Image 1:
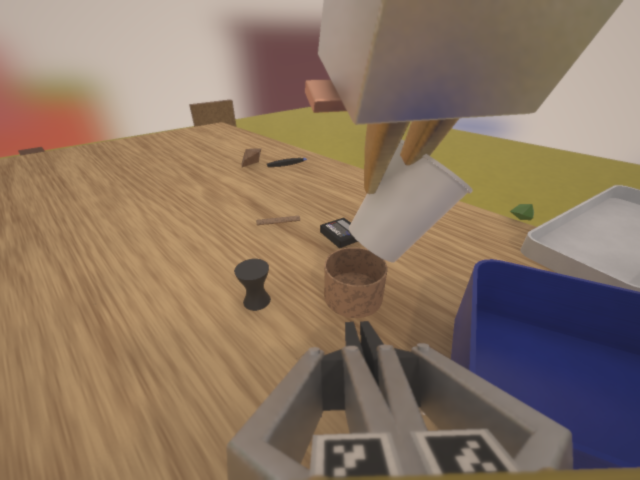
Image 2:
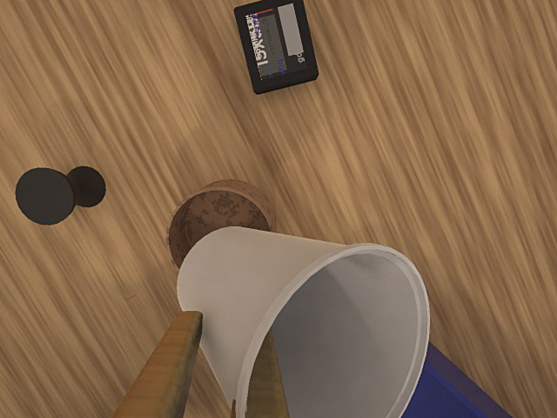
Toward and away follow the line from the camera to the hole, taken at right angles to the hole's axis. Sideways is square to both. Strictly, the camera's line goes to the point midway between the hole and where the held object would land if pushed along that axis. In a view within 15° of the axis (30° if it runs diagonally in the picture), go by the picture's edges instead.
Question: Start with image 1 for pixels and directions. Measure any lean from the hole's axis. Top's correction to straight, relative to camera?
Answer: 18° toward the camera.
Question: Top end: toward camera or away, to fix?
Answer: toward
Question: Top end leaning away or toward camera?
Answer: away
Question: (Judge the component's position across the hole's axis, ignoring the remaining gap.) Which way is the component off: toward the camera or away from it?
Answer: Toward the camera, 3.4 mm.
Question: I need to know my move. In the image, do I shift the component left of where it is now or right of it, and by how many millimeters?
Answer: Left of it, 10.3 mm
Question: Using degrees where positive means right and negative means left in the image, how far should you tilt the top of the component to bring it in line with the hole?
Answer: -30°
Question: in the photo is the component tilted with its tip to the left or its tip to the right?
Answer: left
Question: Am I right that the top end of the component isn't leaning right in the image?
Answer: No
